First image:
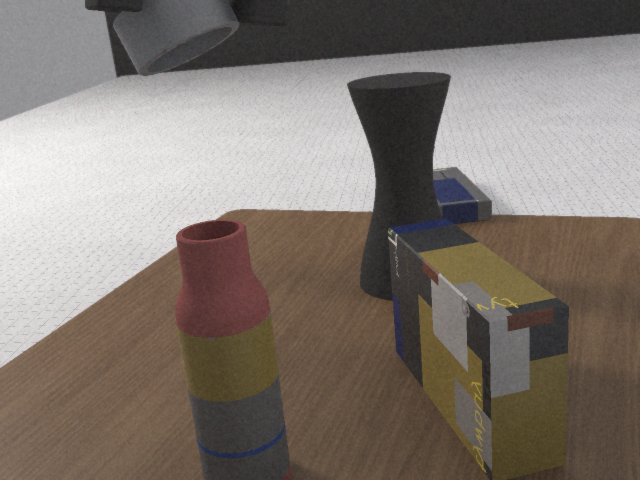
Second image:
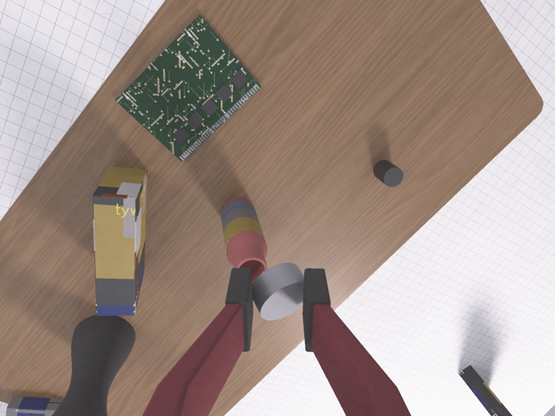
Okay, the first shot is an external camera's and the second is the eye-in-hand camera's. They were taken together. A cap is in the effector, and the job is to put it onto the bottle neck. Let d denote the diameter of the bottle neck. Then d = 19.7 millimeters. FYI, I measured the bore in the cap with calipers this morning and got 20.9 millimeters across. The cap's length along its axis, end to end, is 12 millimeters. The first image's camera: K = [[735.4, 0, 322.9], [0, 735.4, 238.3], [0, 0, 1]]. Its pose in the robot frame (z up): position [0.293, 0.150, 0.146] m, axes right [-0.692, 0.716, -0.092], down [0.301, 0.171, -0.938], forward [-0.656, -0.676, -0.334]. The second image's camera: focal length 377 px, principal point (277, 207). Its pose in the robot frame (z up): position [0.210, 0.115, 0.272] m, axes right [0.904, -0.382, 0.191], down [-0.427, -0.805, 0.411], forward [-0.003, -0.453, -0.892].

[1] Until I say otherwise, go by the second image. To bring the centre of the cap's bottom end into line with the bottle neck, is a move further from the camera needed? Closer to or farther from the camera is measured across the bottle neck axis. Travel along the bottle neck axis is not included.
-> Yes
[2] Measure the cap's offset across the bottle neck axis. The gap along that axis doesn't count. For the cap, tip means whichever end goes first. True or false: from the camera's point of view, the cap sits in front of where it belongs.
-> True
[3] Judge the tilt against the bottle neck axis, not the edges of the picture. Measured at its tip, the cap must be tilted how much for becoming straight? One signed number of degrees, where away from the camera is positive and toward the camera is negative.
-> +21°
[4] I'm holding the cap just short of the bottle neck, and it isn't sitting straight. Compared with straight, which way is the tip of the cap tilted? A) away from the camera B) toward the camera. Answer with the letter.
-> B
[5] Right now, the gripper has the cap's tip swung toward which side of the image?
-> Left
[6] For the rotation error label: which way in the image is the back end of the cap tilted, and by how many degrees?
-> Right, 12°
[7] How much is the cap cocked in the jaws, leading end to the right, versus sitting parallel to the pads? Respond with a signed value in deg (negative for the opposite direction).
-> -27
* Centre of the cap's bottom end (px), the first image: (190, 50)
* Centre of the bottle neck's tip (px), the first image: (210, 230)
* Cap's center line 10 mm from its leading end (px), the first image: (168, 8)
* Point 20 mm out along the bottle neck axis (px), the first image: (200, 160)
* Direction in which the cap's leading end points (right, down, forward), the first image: [0.46, 0.88, 0.13]
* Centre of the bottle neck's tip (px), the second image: (251, 271)
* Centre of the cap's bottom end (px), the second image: (274, 281)
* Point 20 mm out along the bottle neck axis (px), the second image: (256, 291)
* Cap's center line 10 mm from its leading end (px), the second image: (285, 299)
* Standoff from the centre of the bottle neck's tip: 51 mm
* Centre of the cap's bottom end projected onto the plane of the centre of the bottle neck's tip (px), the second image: (258, 229)
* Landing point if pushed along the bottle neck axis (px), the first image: (222, 264)
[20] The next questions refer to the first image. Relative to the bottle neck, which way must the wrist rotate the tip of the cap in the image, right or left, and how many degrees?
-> Left, 20 degrees
